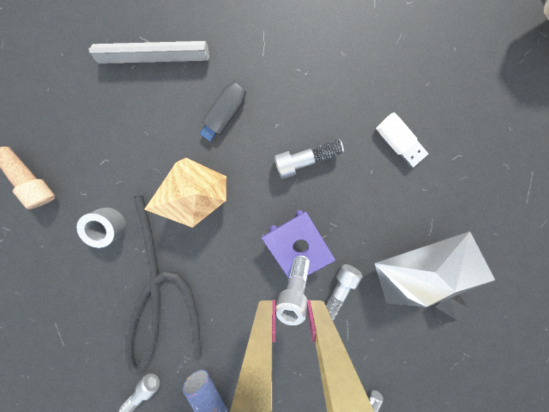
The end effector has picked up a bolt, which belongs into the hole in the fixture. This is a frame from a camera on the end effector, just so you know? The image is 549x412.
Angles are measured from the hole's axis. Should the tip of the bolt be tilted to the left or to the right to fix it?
The tip should be tilted to the left.
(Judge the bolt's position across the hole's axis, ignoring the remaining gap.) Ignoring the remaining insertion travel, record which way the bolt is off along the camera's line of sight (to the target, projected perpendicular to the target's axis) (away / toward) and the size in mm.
Away, 9.1 mm
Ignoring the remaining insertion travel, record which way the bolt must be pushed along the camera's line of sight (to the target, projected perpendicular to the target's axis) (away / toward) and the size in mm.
Toward, 9.1 mm
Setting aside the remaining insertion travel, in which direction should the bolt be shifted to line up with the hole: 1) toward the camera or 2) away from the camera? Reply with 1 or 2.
1
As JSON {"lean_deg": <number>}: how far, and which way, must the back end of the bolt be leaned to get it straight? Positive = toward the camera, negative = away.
{"lean_deg": 9}
